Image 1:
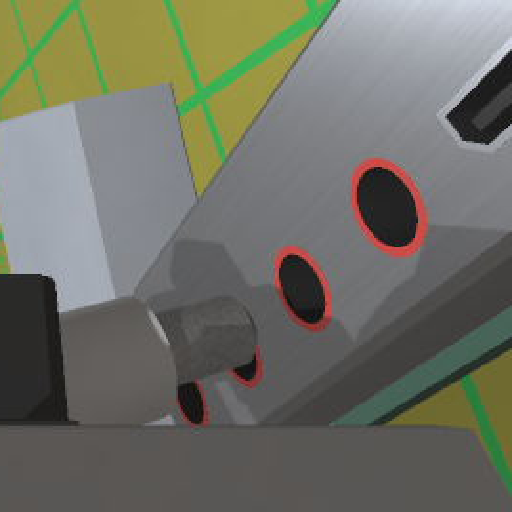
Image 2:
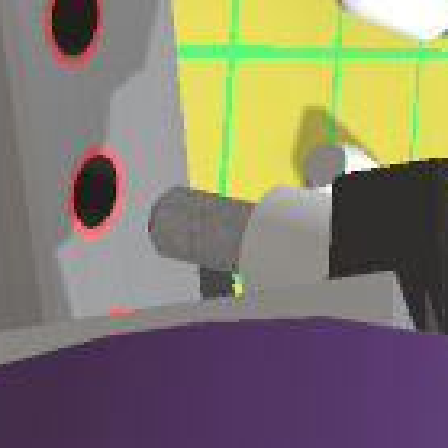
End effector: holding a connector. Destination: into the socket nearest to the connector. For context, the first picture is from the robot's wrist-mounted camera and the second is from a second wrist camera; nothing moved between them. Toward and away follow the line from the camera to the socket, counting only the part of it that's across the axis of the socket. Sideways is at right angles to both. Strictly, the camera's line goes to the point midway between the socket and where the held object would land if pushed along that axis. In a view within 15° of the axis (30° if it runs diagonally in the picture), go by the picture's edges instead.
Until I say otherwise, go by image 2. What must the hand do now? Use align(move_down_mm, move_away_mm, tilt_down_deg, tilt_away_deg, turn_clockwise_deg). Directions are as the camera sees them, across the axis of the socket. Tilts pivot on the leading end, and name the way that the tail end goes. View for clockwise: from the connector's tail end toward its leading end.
align(-2.0, 1.9, -4, -2, 0)
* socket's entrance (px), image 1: (301,288)
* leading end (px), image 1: (241,327)
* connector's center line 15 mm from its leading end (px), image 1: (134,358)
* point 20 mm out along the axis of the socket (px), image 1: (163,329)
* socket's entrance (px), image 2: (95,191)
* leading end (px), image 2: (163,218)
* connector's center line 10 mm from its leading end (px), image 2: (239,236)
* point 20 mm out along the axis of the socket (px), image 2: (243,213)
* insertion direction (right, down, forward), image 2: [-0.91, -0.11, 0.39]
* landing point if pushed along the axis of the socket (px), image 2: (83,206)
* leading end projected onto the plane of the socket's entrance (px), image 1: (315,304)
